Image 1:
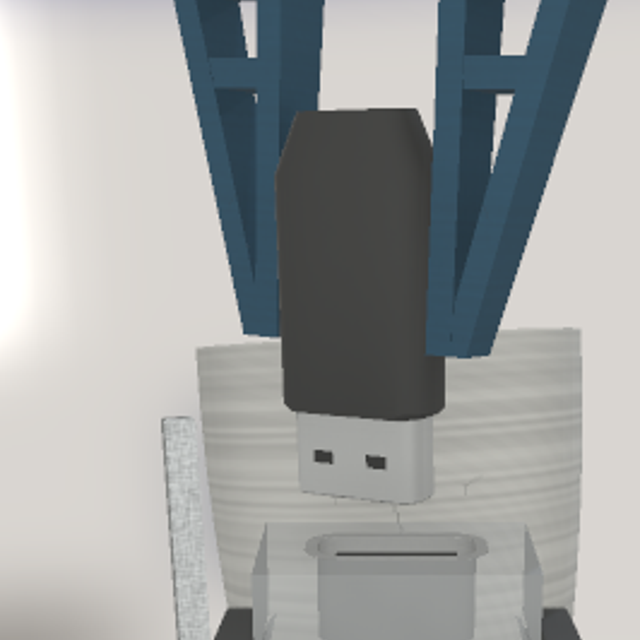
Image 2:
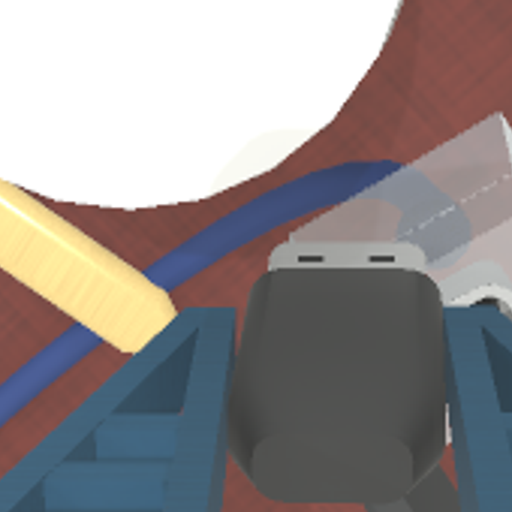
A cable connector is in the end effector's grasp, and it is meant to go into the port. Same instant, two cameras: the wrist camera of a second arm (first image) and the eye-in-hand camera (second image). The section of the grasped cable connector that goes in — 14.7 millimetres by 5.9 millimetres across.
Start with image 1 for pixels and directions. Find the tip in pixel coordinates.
[365, 493]
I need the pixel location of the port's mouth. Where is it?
[396, 546]
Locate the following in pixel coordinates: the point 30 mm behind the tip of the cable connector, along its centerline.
[358, 198]
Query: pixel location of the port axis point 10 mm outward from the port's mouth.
[396, 445]
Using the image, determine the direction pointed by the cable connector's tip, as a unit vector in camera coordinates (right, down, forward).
[0.02, 0.96, 0.29]
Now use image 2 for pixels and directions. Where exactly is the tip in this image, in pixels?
[347, 270]
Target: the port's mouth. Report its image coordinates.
[445, 352]
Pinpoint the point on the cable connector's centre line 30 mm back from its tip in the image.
[336, 418]
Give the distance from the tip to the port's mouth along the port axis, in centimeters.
0.19 cm
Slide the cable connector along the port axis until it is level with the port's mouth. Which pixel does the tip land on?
[347, 262]
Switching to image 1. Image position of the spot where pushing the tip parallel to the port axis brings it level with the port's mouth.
[365, 510]
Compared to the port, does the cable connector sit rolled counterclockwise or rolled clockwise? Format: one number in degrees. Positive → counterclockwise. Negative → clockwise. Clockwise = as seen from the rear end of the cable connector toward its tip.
-32
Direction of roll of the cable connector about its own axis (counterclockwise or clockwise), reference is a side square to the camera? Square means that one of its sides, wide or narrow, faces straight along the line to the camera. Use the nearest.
clockwise
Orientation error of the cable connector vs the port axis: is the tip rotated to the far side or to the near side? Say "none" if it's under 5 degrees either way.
none
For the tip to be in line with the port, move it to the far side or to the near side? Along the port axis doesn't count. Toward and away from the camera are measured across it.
near side
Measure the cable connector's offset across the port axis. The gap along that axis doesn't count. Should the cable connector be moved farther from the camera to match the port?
No
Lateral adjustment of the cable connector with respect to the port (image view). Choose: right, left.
Right
